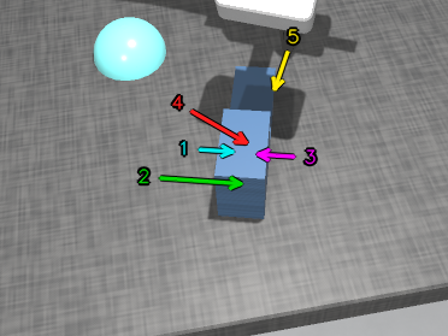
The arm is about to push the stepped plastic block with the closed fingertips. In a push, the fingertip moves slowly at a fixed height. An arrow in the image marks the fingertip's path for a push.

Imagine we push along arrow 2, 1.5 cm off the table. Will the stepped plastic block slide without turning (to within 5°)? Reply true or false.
false
